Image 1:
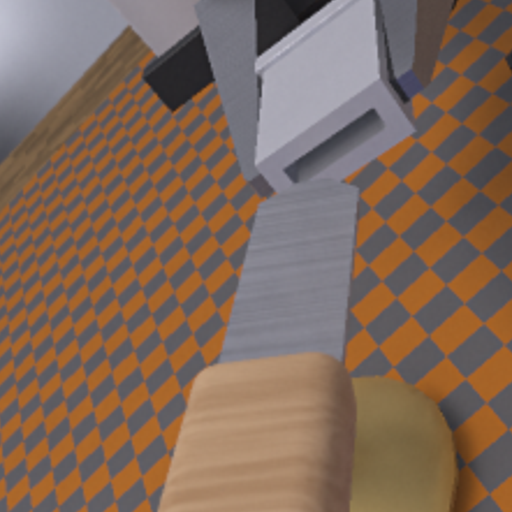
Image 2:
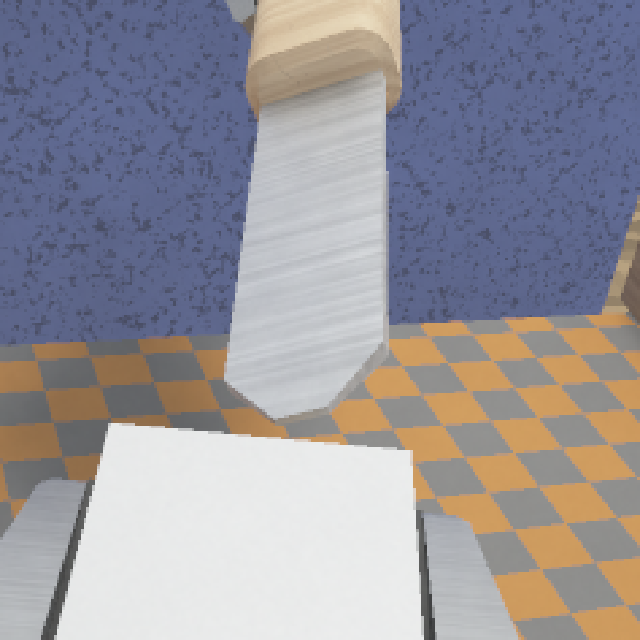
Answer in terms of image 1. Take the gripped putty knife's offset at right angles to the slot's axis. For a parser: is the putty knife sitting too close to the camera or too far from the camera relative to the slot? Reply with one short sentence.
It is too far from the camera.
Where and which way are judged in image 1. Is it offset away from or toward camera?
Away
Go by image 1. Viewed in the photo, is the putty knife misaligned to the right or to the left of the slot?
Left
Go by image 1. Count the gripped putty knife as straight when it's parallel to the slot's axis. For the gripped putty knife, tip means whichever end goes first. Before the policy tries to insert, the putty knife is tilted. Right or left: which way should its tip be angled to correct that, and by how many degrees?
Left, 4 degrees
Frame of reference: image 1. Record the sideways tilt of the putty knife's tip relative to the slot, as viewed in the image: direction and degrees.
Right, 4°
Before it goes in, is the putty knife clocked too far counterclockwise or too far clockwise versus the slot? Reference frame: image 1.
clockwise
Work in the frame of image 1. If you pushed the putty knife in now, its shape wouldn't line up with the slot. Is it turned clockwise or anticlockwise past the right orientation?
It's turned clockwise past it.
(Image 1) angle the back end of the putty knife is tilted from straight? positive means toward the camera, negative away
+5°
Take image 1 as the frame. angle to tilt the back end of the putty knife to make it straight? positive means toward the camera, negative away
-5°
